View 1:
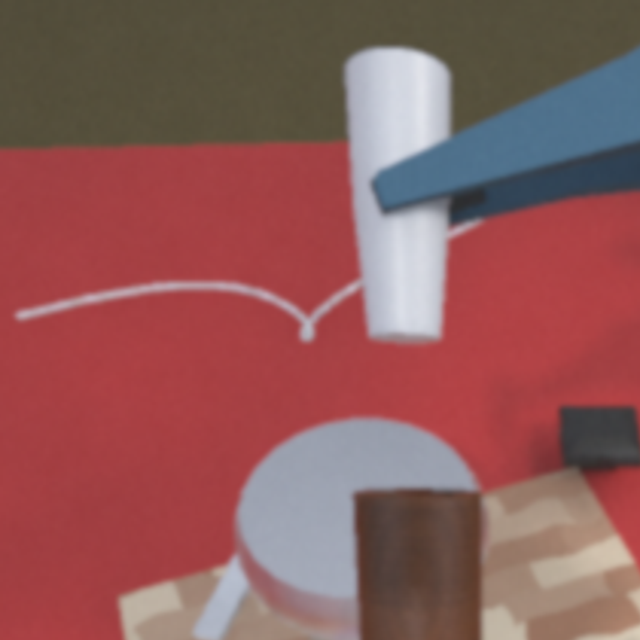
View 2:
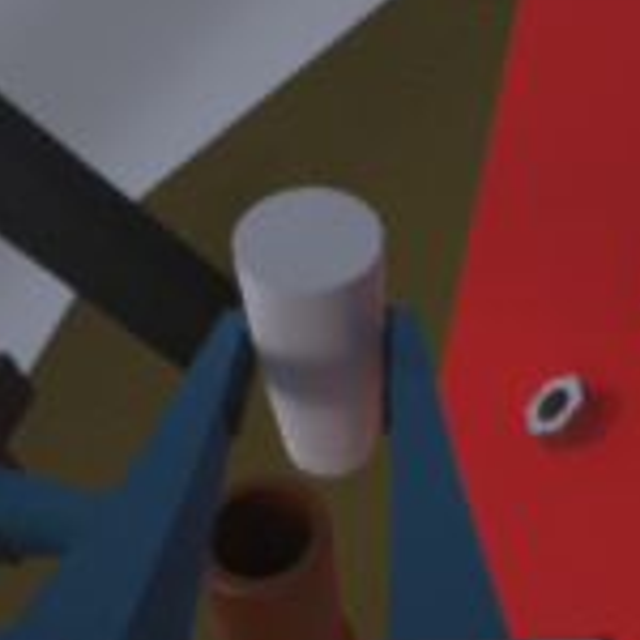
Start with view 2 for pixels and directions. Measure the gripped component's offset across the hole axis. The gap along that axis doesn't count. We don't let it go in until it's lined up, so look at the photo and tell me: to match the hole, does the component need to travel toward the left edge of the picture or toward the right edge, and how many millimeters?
Toward the left edge, 14 mm

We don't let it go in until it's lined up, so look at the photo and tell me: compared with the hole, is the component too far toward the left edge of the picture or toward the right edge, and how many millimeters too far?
Toward the right edge, 14 mm

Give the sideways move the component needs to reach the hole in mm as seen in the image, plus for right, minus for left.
-14 mm
